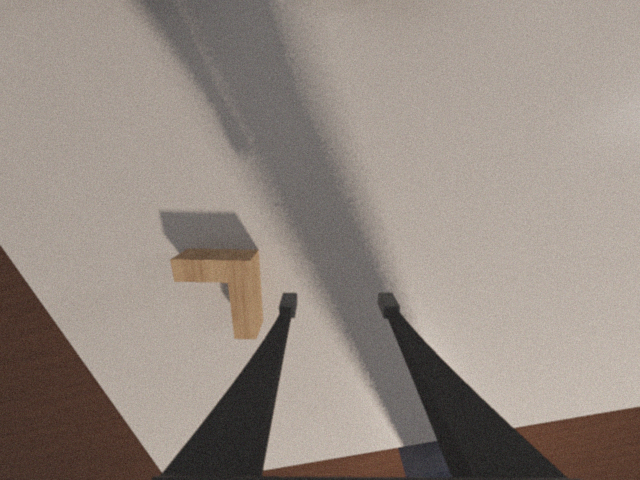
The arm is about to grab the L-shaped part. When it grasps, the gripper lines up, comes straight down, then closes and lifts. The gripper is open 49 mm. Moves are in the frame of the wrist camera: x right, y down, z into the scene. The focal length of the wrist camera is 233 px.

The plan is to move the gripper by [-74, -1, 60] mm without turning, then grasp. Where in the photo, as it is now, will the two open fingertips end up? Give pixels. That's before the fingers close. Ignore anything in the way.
[218, 280] and [275, 280]

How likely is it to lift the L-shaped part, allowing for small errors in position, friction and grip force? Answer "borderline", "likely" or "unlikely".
likely

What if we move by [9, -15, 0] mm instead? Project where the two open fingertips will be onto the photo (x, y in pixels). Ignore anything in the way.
[312, 274] and [392, 274]

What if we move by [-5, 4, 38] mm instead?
[296, 290] and [359, 291]

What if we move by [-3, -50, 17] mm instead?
[295, 219] and [366, 219]

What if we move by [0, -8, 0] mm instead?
[298, 285] and [378, 285]

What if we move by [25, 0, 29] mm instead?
[335, 288] and [401, 288]

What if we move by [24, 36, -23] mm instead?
[339, 380] and [434, 380]

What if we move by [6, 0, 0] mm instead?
[306, 299] and [386, 299]
